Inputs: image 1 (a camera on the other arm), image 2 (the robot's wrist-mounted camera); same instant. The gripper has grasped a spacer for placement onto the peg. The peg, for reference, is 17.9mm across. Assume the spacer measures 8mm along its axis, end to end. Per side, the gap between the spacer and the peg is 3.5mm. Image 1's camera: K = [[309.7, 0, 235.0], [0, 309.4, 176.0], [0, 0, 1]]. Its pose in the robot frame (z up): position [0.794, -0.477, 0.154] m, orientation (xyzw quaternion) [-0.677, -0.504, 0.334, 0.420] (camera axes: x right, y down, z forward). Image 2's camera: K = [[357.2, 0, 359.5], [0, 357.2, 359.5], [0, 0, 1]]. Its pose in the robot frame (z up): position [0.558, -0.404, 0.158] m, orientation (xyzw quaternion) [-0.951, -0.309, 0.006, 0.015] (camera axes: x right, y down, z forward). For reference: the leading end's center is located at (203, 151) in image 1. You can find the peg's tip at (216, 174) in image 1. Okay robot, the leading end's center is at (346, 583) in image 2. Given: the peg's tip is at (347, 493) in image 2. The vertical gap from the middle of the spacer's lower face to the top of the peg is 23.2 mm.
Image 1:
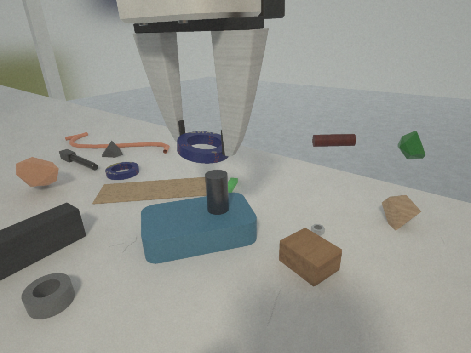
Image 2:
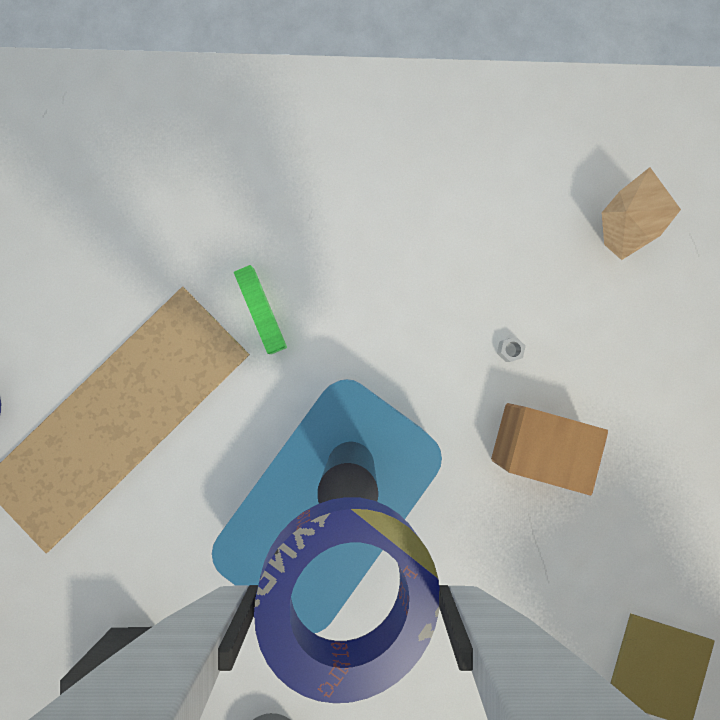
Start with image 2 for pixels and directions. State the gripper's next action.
Tilt the spacer's rear end 9 degrees left, pivoting on its leading end. Move the spacer 12.1 mm towards the camera. Then push it straight on.
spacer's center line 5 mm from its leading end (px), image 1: (204, 145)
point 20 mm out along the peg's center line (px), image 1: (214, 150)
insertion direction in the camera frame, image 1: [0.03, 0.91, 0.42]
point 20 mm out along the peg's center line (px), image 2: (344, 522)
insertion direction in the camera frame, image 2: [0.00, 0.03, 1.00]
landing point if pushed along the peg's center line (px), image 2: (349, 536)
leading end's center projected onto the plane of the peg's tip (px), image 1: (206, 179)
